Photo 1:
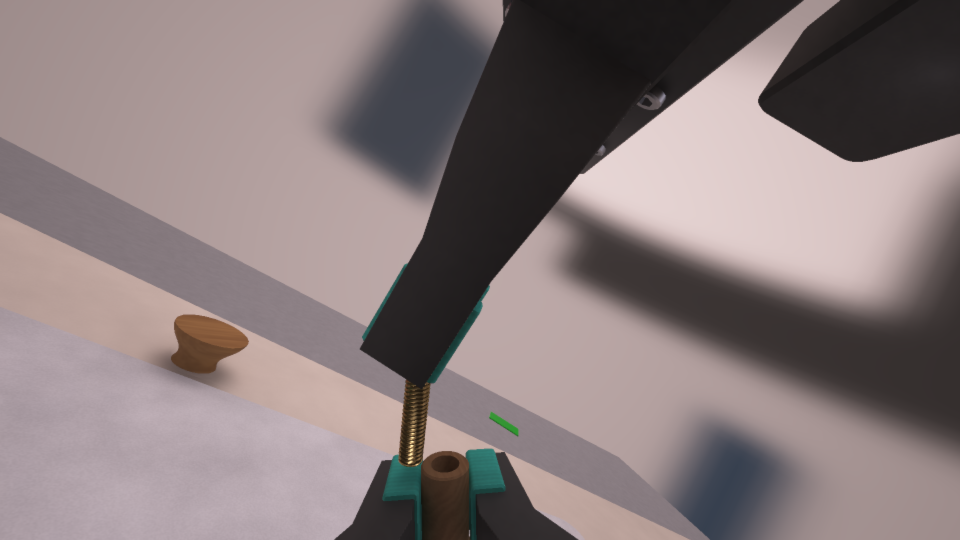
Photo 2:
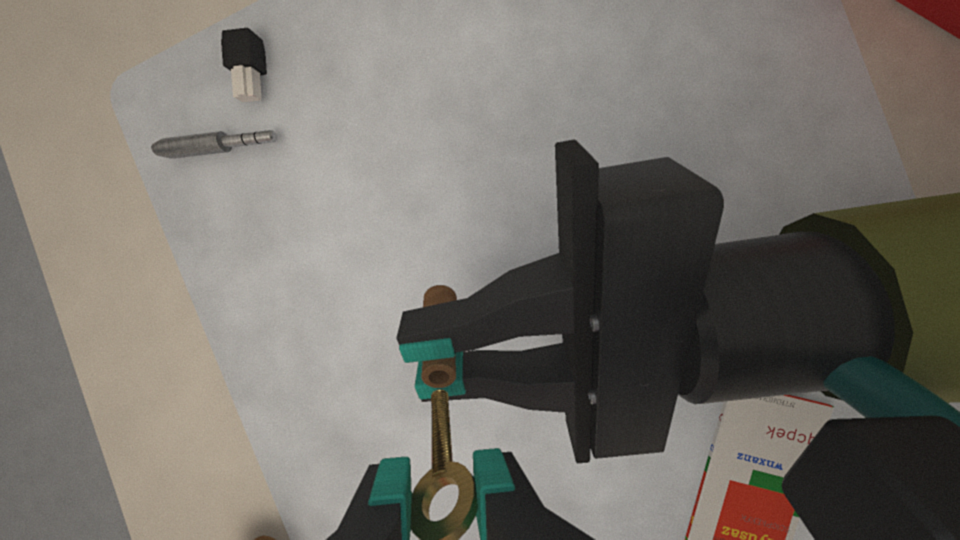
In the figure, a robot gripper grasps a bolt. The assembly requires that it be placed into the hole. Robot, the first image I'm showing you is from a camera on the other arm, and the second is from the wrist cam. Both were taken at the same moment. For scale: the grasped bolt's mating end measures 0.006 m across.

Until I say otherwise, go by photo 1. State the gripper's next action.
Tilt the bolt's tail end 6° left and 4° farther from the camera, pivoting on its tip. Shift the bolt 8.2 mm right and 1.9 mm closer to the camera. Then push it straight in.
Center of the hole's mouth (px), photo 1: [445, 463]
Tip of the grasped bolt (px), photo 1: [410, 459]
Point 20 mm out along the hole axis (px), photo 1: [445, 381]
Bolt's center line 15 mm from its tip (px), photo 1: [416, 400]
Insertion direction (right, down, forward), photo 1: [-0.01, 1.00, 0.08]
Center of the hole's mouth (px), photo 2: [438, 377]
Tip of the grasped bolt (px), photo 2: [439, 395]
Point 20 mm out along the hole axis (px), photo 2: [437, 432]
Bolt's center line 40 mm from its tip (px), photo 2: [444, 518]
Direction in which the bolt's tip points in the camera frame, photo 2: [-0.11, -0.44, 0.89]
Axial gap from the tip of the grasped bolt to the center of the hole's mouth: 0.5 mm
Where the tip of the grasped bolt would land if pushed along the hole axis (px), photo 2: [439, 394]
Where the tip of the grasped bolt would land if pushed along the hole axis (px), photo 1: [410, 461]
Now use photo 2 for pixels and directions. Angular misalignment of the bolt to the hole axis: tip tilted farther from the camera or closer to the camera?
Farther
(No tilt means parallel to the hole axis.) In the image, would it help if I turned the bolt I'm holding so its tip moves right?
Yes
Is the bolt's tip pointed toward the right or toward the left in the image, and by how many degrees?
Toward the left, 2°
